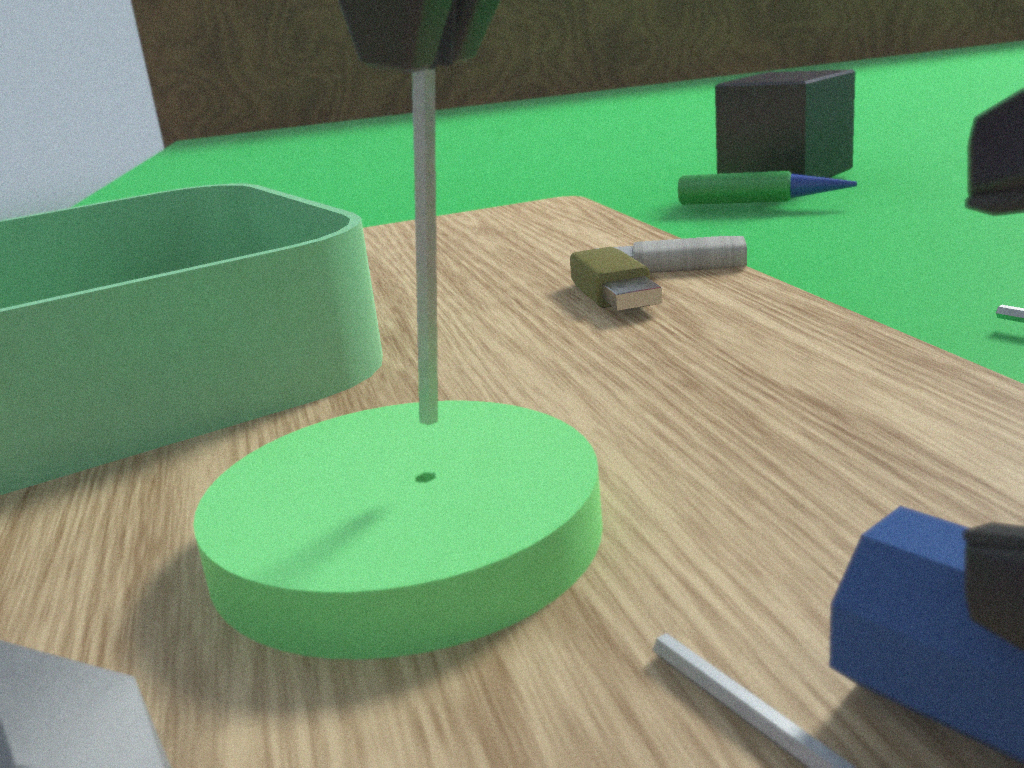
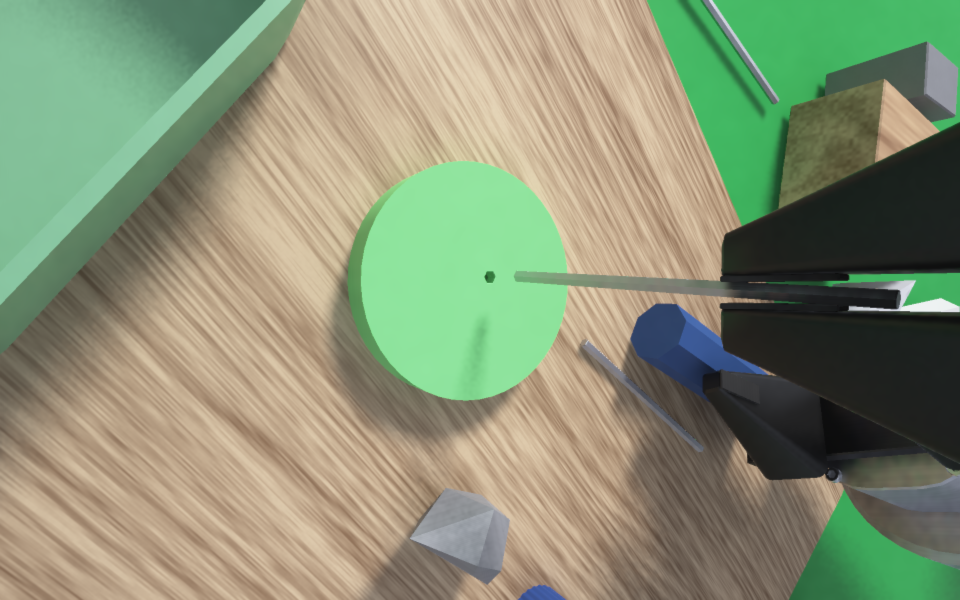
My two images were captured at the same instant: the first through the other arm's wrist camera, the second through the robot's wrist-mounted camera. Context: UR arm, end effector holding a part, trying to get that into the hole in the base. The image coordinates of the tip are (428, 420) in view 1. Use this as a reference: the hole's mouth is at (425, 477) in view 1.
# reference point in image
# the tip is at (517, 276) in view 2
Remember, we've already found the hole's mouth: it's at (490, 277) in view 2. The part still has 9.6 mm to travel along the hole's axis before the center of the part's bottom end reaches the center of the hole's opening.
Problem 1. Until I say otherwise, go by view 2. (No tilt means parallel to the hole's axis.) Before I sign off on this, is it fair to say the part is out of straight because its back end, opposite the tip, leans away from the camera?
Yes

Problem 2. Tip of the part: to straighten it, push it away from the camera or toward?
Away

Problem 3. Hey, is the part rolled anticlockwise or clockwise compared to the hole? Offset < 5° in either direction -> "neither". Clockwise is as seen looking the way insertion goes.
neither

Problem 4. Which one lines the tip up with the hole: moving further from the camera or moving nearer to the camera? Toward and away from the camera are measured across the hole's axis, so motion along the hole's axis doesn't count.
Nearer

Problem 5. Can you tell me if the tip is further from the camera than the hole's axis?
Yes

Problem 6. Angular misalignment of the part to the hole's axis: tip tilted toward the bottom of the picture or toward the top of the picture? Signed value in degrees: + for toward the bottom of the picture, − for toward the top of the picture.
-4

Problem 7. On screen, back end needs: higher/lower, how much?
Higher, 4°
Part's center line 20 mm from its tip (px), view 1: (426, 296)
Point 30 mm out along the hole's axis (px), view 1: (397, 289)
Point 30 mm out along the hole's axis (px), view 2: (565, 274)
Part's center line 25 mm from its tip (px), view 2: (600, 281)
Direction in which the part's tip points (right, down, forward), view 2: [-0.65, -0.08, 0.76]
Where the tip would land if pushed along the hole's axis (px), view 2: (496, 276)
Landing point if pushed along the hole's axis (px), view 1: (436, 478)
